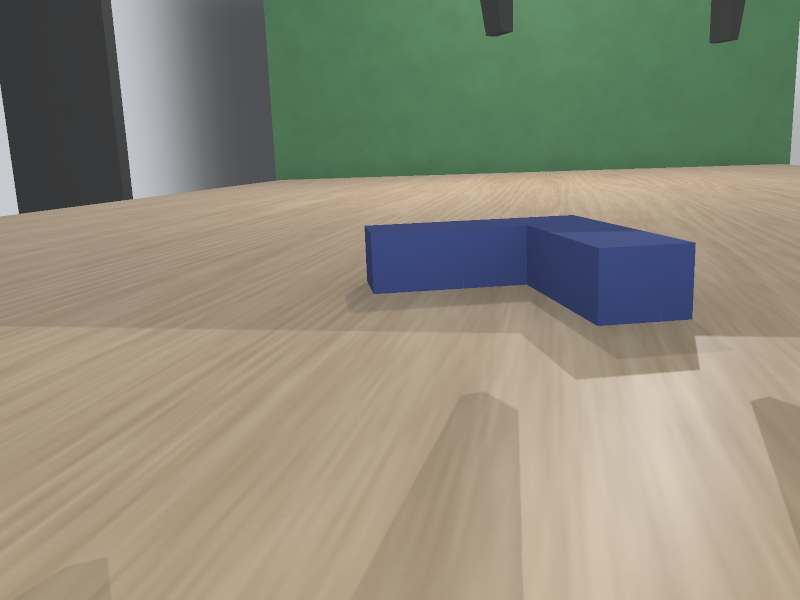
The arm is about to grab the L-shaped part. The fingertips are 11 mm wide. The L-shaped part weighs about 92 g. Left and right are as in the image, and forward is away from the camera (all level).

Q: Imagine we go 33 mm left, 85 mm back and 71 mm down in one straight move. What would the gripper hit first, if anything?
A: Nothing
